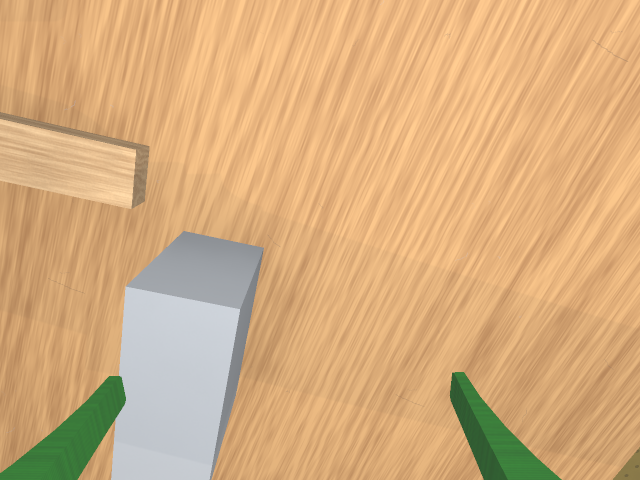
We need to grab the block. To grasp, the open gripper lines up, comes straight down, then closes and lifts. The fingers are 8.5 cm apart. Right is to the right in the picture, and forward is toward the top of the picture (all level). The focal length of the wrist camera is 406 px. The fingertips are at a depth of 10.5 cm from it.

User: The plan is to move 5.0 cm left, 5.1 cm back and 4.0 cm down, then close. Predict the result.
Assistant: It's held firmly, and lifts cleanly.

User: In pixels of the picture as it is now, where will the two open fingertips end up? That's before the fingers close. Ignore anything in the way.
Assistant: (65, 425) and (279, 423)
